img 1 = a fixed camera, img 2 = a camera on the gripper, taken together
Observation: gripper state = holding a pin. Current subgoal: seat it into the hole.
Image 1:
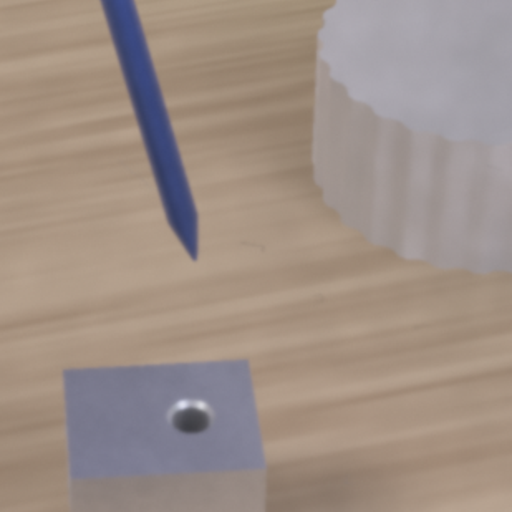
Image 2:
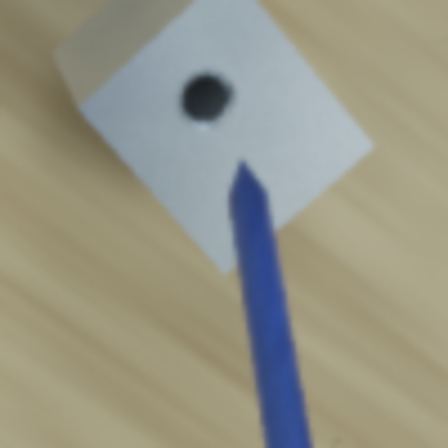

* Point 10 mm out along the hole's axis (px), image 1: (191, 358)
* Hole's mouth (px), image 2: (206, 100)
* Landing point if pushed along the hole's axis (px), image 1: (194, 412)
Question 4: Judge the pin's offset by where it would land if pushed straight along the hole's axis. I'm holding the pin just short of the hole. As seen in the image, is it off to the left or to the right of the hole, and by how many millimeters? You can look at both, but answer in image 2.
To the left, 1 mm
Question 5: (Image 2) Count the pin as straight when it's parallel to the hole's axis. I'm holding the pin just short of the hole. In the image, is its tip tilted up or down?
Up
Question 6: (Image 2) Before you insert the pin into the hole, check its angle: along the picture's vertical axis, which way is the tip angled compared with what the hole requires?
Up
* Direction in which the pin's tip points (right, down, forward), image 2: [0.00, -0.76, 0.65]
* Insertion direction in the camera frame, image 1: [0.05, 0.78, 0.62]
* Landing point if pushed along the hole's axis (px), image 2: (197, 101)
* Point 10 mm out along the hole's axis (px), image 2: (222, 122)
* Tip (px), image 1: (195, 260)
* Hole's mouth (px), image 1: (191, 416)
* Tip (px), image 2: (241, 161)
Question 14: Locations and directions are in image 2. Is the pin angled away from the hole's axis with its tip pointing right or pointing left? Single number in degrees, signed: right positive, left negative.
3
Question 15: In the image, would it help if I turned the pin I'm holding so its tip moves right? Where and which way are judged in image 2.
No
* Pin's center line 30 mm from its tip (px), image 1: (126, 30)
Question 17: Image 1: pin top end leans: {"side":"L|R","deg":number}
{"side":"L","deg":16}
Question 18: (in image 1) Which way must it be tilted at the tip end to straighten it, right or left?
left
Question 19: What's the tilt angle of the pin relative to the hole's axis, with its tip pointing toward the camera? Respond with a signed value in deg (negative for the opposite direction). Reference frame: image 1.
16
